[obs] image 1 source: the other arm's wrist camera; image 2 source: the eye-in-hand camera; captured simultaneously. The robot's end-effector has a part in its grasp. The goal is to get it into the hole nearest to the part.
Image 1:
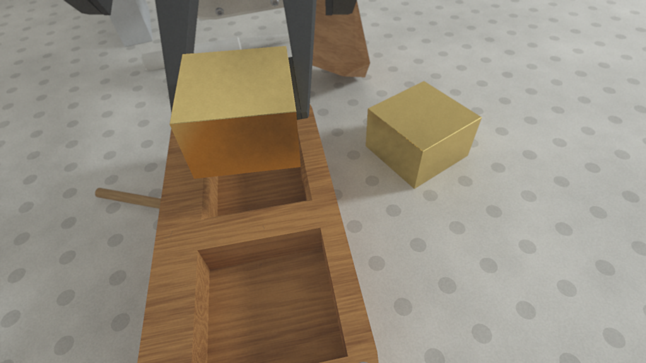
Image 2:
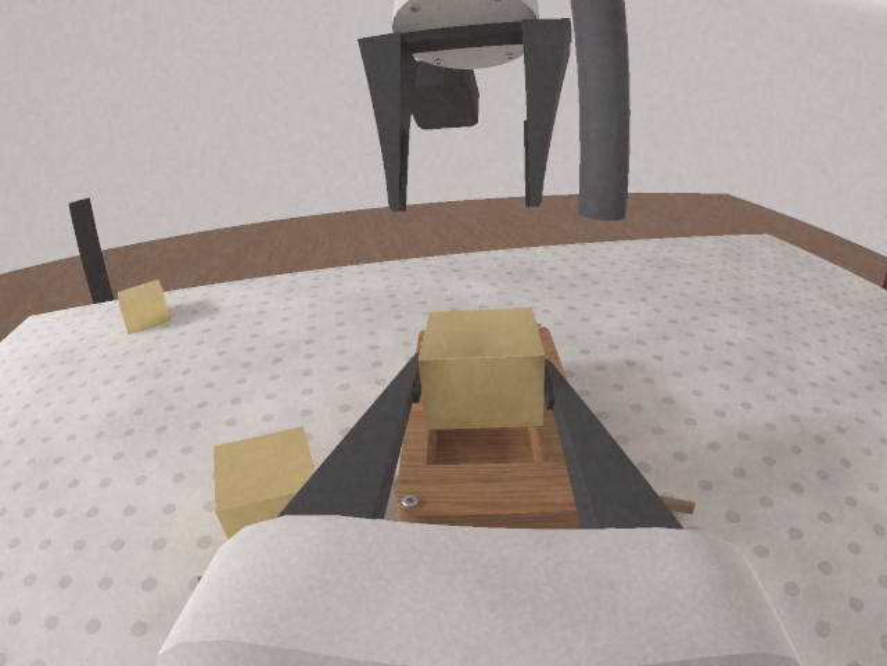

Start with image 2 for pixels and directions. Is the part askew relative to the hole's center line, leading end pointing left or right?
Right

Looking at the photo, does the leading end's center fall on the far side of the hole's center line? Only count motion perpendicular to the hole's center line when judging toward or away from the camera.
No

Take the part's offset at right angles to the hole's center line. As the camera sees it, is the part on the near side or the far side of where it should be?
the near side

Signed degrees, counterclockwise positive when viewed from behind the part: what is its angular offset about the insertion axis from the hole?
-2

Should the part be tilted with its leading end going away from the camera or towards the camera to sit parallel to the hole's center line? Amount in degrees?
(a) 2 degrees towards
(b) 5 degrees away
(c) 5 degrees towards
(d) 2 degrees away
d

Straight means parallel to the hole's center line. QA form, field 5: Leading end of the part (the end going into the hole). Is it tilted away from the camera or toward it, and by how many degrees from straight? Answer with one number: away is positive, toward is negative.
-2°
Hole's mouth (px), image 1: [254, 170]
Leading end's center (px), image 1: [247, 136]
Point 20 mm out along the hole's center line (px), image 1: [244, 136]
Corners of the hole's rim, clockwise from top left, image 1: [208, 146], [293, 132], [306, 197], [206, 215]
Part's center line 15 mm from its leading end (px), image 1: [240, 108]
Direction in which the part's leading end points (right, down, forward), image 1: [0.01, 0.63, 0.78]
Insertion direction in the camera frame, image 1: [0.05, 0.65, 0.76]
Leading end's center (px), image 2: [484, 397]
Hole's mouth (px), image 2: [485, 426]
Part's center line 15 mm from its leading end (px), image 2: [482, 362]
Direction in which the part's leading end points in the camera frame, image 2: [0.08, 0.91, 0.41]
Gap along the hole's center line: 16.6 mm
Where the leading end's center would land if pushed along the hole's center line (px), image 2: [483, 432]
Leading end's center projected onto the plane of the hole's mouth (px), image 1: [255, 164]

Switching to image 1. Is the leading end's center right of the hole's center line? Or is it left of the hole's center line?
Right

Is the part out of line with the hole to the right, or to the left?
right

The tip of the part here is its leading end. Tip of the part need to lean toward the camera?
Yes

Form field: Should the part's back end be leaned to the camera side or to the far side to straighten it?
The back end should be leaned 2° to the far side.

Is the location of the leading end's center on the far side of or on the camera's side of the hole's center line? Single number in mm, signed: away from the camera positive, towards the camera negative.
+3.5
